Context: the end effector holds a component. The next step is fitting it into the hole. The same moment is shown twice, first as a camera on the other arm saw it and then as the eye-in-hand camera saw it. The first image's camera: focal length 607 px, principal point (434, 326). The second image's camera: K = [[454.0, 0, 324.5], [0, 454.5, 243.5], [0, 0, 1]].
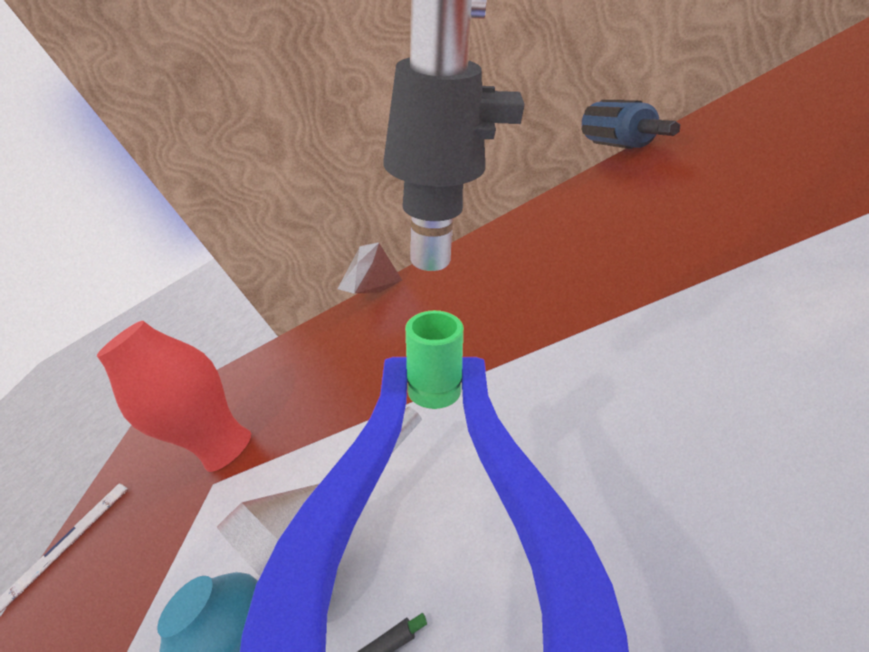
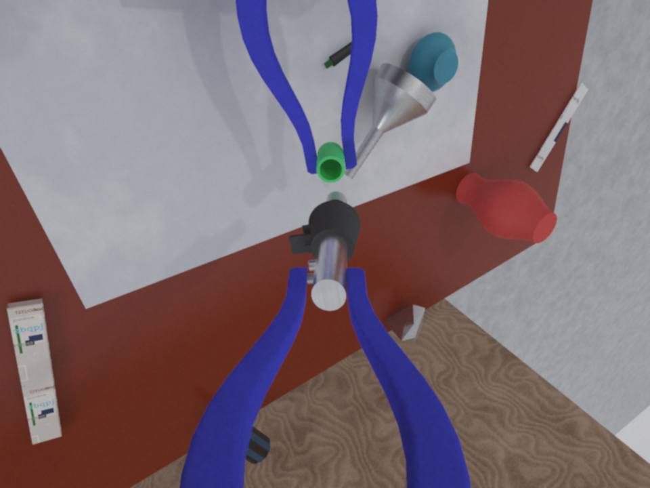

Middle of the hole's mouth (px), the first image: (434, 326)
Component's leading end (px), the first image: (430, 260)
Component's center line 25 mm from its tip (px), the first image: (434, 171)
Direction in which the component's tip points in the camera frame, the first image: [-0.04, 0.79, 0.62]
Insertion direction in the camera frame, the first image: [0.00, 0.81, 0.59]
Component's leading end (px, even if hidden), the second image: (336, 200)
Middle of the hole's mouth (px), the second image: (330, 169)
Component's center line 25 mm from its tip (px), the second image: (334, 222)
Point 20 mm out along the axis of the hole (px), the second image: (330, 185)
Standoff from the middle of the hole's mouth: 12.9 mm
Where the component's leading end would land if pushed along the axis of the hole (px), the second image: (336, 190)
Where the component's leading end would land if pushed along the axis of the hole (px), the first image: (430, 300)
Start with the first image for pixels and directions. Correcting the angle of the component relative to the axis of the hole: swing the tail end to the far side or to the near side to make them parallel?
Far side
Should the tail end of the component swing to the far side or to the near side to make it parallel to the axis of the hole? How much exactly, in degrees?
2° to the far side
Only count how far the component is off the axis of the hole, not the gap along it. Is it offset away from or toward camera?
Away
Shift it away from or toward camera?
Toward
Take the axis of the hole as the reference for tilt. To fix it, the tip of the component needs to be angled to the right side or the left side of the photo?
It needs to be angled to the right side.
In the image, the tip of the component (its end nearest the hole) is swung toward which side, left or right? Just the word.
left
